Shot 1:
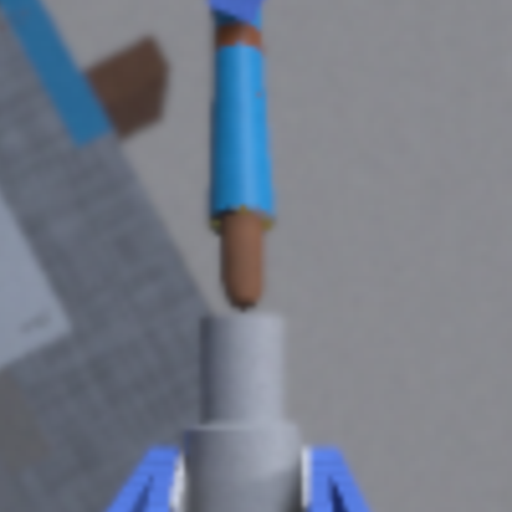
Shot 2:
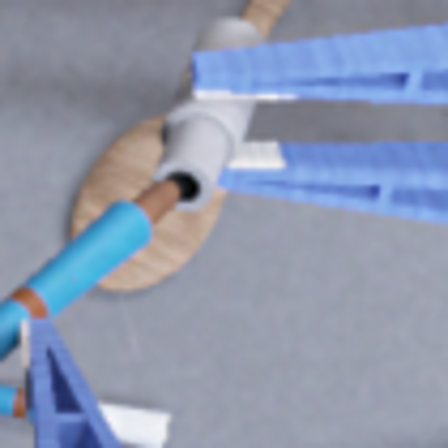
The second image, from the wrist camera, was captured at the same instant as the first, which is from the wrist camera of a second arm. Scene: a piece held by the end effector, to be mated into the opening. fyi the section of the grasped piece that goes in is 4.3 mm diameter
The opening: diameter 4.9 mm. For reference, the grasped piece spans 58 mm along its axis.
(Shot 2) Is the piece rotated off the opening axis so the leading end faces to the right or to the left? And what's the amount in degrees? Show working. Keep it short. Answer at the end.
Leading end at (170, 189)
30 mm back along its center line: (27, 309)
If it were straight, that would be at (113, 341)
The difference has a component of 92.1 px to the left
At about 8.5 px/mm, that's 92.1 / 8.5 = 10.8 mm
Its back end leans asin(10.8 / 30) = 21° that way, so its leading end points to the right
Answer: 21° right
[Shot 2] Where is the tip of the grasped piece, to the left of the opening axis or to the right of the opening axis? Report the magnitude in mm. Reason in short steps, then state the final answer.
Leading end at (170, 189), opening at (182, 186)
Gap along the axis ≈ 1.3 mm
Pushed straight in, it lands at (173, 183)
Its miss has a component of 9.6 px to the left
Scale that way ≈ 7.62 px/mm
Offset = 9.6 / 7.62 = 1.3 mm
Answer: 1.3 mm left
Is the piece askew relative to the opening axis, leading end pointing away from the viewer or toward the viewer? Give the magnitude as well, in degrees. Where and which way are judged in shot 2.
5° toward
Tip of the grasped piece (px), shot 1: (243, 305)
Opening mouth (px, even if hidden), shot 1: (241, 317)
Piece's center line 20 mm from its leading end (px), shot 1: (239, 133)
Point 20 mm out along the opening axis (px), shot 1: (239, 116)
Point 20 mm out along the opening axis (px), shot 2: (146, 283)
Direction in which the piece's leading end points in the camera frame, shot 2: [0.65, -0.43, 0.63]
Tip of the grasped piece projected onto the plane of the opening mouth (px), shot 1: (243, 318)
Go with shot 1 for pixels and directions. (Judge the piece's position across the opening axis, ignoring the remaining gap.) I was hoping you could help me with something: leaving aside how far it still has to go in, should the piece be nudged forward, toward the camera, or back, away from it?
forward
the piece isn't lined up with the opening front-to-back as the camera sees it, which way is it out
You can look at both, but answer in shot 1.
back, away from the camera
